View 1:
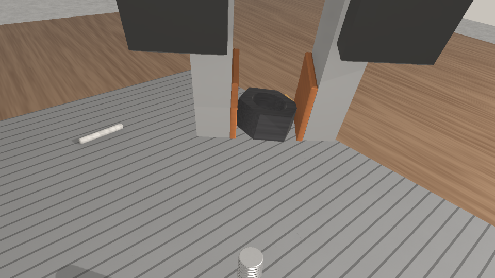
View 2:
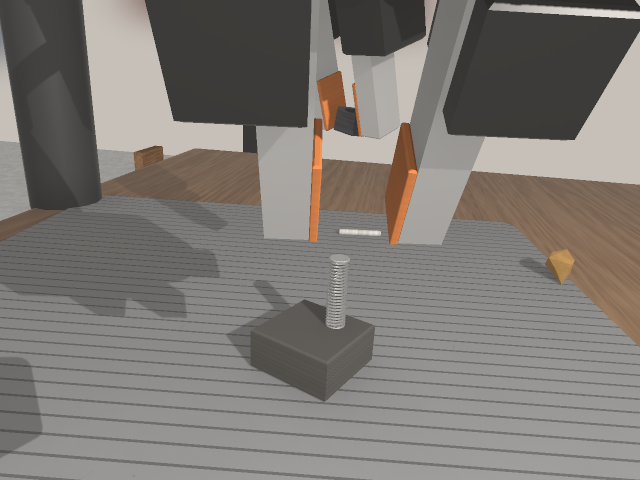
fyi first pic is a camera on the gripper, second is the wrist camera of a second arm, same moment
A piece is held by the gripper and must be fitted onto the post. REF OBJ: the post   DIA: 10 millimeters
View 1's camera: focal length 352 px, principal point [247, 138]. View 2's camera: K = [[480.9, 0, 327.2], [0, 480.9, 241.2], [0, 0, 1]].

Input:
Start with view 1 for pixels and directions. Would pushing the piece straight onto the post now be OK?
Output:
No. Tilt the piece's back end 9° left, pivoting on its leading end. Move the piece 2.5 mm to the near side. Then push it straight on.
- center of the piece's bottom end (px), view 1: [262, 126]
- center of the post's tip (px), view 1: [251, 256]
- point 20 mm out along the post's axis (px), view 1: [254, 220]
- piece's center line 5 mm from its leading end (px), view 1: [266, 111]
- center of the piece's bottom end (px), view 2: [352, 131]
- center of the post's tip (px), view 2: [339, 257]
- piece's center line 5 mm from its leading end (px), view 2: [354, 119]
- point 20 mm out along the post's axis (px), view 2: [342, 217]
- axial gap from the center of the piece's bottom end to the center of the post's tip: 58.3 mm
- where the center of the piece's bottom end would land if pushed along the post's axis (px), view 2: [343, 256]
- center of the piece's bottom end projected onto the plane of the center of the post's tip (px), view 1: [250, 251]
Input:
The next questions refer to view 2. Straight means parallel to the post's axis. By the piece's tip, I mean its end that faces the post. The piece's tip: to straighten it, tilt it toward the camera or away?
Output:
Toward, by 6°.
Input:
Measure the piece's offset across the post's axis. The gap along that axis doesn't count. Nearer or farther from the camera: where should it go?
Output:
nearer
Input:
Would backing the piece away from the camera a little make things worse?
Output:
Yes
